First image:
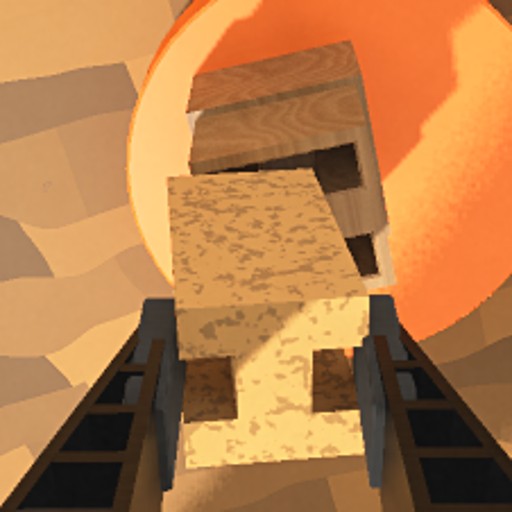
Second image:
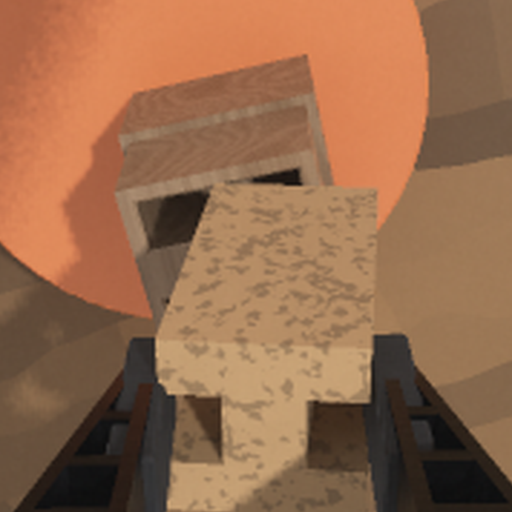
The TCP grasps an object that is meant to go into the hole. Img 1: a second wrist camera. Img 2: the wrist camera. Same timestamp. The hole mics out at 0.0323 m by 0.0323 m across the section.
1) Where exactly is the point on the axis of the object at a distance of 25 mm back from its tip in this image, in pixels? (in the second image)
(284, 321)
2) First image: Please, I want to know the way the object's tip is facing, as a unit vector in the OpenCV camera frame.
[-0.10, -0.45, 0.89]
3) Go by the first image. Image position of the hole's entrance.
(295, 225)
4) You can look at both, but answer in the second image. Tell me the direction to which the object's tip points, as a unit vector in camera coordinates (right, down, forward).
[0.12, -0.49, 0.87]
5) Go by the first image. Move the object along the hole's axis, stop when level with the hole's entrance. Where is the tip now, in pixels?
(241, 233)
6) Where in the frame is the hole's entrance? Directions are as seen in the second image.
(235, 260)
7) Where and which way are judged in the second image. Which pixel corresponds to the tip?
(295, 259)
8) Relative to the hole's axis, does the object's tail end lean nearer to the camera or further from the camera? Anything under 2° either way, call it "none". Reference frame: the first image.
none
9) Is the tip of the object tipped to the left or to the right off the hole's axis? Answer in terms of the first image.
left
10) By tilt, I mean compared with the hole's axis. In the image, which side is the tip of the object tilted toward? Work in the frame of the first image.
Left
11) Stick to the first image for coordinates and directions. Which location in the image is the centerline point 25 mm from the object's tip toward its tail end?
(253, 291)
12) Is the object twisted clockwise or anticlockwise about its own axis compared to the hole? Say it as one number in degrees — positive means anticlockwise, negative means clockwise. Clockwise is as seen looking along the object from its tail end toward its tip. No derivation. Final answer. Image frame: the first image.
-12
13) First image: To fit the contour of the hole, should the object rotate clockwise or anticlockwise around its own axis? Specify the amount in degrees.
12° anticlockwise
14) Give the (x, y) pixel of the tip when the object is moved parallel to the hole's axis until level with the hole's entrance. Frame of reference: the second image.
(295, 252)
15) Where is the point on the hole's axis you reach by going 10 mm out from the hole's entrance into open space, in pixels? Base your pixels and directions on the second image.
(234, 282)
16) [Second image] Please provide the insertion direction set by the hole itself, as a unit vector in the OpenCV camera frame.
[0.01, -0.47, 0.88]
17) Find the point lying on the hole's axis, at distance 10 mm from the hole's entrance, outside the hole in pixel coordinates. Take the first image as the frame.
(296, 245)
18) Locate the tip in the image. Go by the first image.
(241, 239)
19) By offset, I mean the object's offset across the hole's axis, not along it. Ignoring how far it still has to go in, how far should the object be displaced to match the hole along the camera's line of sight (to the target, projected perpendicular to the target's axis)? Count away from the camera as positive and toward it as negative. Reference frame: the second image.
+2 mm
